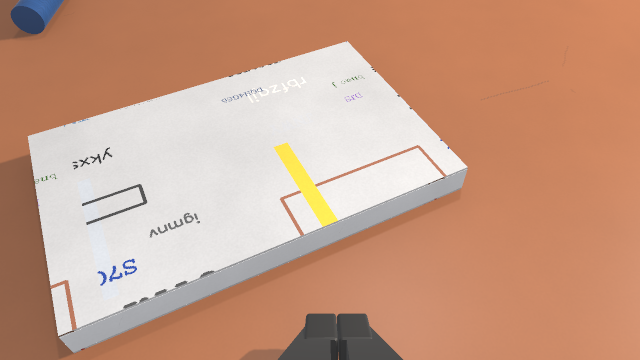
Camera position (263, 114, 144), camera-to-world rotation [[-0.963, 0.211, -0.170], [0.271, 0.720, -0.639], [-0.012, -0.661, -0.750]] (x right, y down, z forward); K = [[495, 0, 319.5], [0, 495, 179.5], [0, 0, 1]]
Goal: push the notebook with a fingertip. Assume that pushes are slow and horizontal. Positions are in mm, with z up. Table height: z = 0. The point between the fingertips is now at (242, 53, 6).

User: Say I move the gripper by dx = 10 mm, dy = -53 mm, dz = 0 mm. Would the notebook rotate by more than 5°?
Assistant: No.

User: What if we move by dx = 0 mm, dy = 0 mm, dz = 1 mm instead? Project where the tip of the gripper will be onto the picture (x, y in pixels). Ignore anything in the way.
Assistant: (336, 324)

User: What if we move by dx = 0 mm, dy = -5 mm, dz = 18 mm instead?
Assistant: (332, 279)

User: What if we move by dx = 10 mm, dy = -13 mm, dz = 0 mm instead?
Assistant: (292, 295)

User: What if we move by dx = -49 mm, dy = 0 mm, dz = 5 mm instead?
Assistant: (490, 275)
